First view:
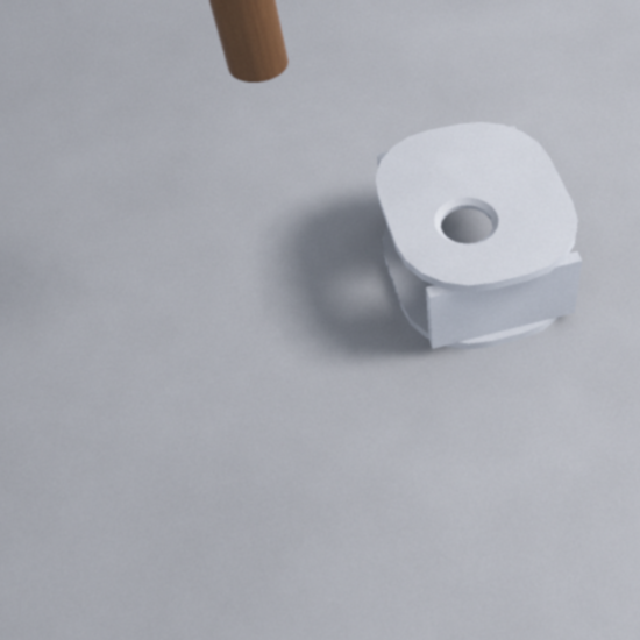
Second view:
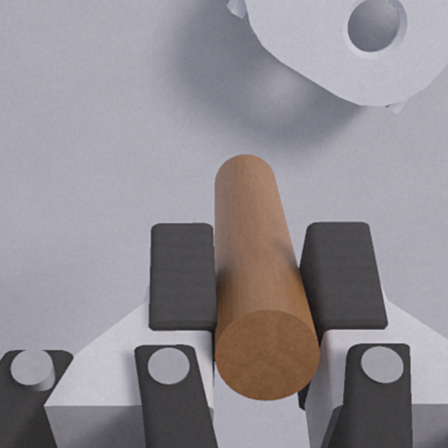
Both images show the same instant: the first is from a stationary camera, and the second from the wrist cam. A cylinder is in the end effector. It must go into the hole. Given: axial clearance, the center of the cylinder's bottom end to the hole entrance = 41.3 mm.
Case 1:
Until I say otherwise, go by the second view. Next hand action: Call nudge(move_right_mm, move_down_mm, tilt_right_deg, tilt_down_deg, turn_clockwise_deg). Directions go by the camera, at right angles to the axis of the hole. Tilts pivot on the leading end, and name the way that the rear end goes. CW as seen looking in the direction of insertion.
nudge(32.2, -25.4, 2, 0, 0)
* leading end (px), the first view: (258, 63)
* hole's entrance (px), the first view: (466, 220)
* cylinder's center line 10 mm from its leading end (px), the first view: (247, 19)
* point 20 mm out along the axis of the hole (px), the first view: (466, 156)
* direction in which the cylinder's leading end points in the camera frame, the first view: [-0.01, 0.61, 0.79]
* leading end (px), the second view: (245, 184)
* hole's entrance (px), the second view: (374, 26)
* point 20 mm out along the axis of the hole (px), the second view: (397, 36)
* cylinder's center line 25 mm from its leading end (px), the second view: (250, 228)
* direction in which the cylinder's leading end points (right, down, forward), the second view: [0.04, -0.39, 0.92]
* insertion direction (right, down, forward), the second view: [0.00, -0.39, 0.92]
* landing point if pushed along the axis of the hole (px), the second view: (231, 134)
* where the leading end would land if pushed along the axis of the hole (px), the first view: (290, 209)
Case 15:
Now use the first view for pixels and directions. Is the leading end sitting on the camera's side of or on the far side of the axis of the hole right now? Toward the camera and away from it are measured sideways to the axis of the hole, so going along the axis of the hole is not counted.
far side
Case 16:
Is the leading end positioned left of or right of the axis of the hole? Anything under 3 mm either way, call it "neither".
left
